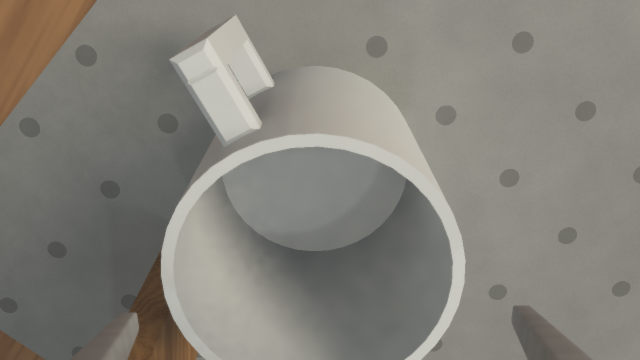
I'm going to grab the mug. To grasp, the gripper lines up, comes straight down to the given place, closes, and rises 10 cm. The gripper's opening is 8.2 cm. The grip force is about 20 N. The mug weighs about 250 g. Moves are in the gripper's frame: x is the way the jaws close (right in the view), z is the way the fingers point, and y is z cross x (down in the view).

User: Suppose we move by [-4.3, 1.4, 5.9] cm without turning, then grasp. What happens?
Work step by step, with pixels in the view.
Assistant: Open fingertips: [64, 251] and [317, 246]
Their height above the table: 6.9 cm
Way in: clear.
The fingers overlap it by 2.3 cm from their tips.
Width at the pads: 0.4 cm
Once gripped, the pads press on it head-on.
Weight: about 250 g
Center of mass: [306, 189], 3.9 cm horizontally from the middle of where it's gripped
The pads can hold that.
Answer: It's held firmly, and lifts cleanly.
